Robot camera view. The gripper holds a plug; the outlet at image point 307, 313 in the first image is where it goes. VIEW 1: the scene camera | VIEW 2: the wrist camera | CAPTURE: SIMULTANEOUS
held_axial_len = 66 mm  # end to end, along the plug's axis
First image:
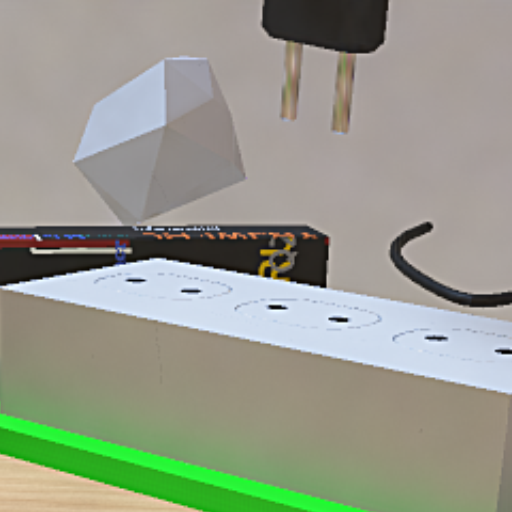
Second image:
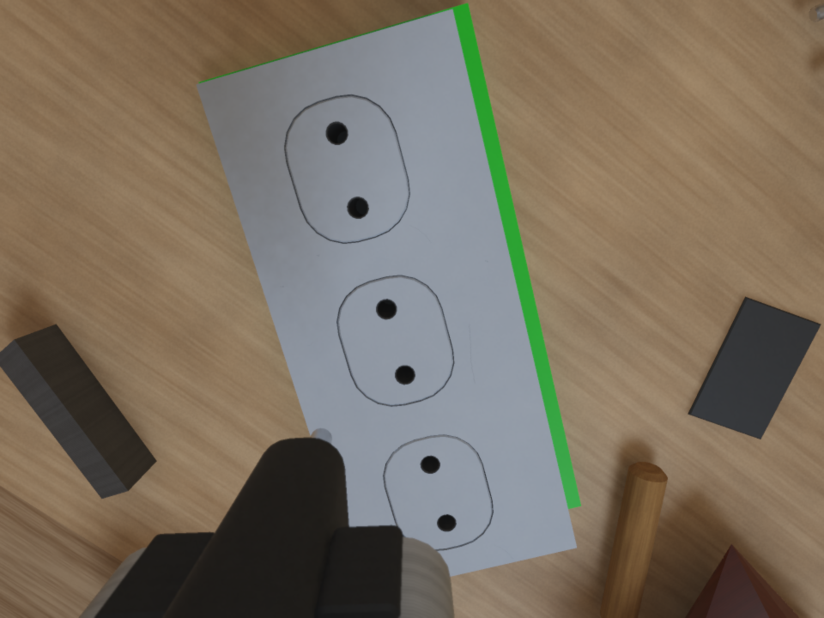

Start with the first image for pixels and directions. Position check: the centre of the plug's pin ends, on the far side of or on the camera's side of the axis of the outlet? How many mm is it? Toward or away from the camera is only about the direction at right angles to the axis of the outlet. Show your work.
The first image: tip at [313, 126], outlet at [307, 313]
The second image: tip at [325, 482], outlet at [395, 342]
Let g be the gap along the axis, d the offset away from the first image's camera, and s the offset to the right in the first image
s ≈ -1.8 mm
In the first image it looks 45.1 mm out along the axis: 0.98 g + 0.2 d = 45.1
In the second image it looks 29.9 mm out along the axis: 0.27 g + 0.8 d - 0.54 s = 29.9
Solving: g = 41.5 mm, d = 22.2 mm
Final answer: 22.2 mm to the far side
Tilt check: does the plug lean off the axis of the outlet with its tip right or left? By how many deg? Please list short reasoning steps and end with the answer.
Tip at [313, 126]
20 mm back along its center line: [321, 39]
If it were straight, that would be at [319, 38]
The difference has a component of 2.0 px right
At about 4.11 px/mm, that's 2.0 / 4.11 = 0.5 mm
Its tail end leans asin(0.5 / 20) = 1° that way, so its tip points left
Final answer: 1 degree left
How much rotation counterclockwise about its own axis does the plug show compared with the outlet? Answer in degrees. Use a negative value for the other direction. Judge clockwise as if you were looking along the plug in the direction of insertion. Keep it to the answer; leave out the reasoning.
-12
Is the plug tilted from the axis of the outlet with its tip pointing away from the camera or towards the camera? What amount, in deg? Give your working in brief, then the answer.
If it were straight, the plug would be seen about 84° from end-on
It's seen about 81° from end-on
Its tail end leans 84 - 81 = 3° towards the camera, so its tip points away from the camera
Final answer: 3 degrees away
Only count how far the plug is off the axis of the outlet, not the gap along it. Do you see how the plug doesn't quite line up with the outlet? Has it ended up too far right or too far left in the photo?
It's ended up too far left.
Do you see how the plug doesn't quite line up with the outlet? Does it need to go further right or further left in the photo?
It needs to go further right.
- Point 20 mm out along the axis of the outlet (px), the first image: [313, 229]
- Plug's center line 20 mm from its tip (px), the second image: [308, 535]
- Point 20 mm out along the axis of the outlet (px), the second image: [393, 364]
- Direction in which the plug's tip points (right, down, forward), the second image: [-0.01, -0.15, 0.99]
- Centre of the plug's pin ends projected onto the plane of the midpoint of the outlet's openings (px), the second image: [348, 405]
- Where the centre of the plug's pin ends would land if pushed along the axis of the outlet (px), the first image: [301, 295]
